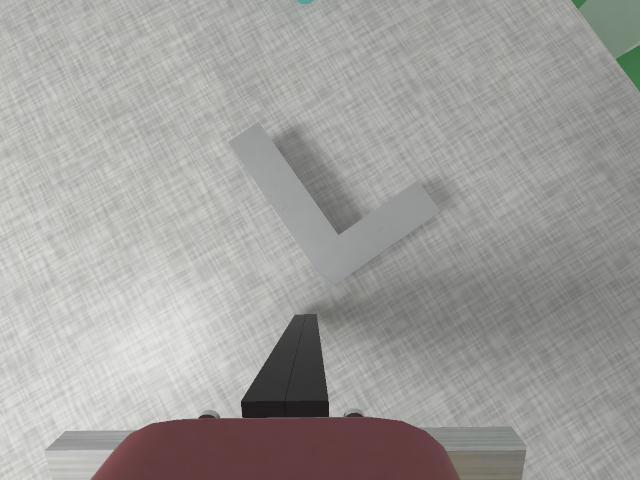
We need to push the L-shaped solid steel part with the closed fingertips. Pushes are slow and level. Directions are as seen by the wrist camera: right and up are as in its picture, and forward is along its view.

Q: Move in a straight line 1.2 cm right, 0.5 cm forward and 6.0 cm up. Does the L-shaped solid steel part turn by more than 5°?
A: Yes
